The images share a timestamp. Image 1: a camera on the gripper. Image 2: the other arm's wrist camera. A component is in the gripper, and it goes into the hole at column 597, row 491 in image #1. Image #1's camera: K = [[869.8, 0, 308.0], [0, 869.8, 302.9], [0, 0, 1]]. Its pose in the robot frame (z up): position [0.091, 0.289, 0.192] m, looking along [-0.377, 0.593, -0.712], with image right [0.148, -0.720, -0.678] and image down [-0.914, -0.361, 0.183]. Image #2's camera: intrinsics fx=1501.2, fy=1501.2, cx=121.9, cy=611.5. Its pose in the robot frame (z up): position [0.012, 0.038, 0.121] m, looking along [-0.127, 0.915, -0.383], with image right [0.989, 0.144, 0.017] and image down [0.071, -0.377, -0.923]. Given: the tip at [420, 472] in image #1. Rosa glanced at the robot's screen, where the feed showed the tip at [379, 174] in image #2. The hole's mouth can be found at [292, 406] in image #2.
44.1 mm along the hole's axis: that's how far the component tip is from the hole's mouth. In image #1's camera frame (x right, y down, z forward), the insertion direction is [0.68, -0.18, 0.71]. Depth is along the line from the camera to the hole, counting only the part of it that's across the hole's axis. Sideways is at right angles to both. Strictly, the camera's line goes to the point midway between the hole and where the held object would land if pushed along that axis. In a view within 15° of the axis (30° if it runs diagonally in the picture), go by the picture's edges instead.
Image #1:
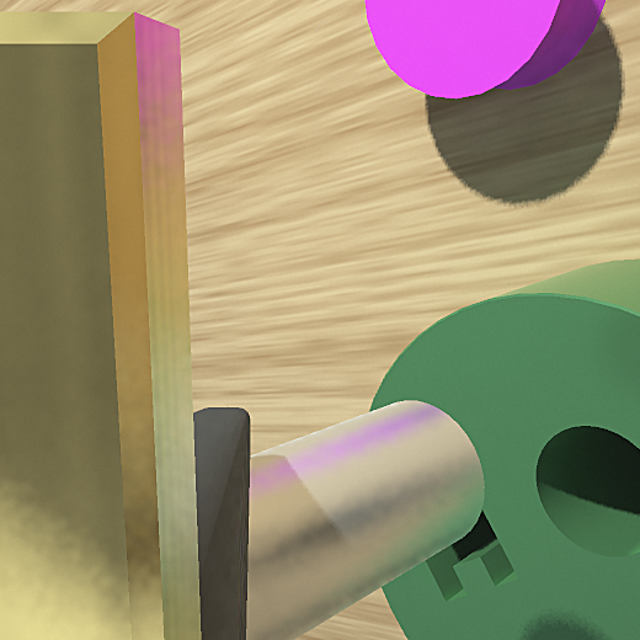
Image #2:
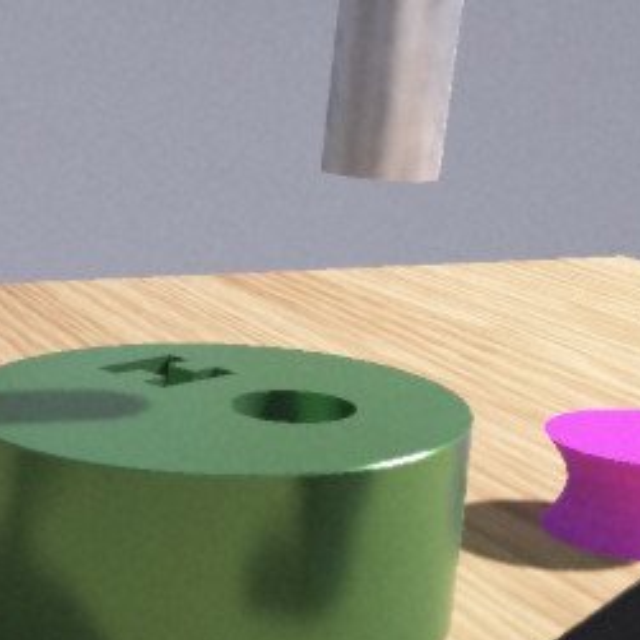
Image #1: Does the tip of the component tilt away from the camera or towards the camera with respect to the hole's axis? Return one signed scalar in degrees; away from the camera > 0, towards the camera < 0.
2

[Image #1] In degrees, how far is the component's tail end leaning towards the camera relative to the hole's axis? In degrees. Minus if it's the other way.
2

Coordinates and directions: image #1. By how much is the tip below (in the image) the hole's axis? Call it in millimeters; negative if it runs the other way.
-18.4

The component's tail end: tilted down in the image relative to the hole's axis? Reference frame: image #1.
No

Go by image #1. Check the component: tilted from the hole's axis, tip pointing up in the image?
No

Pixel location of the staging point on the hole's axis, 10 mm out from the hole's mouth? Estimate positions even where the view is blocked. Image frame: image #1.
[573, 510]

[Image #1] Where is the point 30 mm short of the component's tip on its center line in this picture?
[286, 536]

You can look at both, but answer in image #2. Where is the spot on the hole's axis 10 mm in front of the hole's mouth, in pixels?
[295, 356]

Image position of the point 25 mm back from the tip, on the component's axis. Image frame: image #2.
[395, 38]

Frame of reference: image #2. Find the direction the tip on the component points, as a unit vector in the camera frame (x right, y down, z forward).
[-0.06, 0.92, 0.38]

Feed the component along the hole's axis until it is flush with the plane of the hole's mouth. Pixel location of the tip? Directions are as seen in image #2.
[361, 394]

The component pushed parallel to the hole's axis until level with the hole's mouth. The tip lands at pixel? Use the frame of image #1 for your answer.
[555, 398]
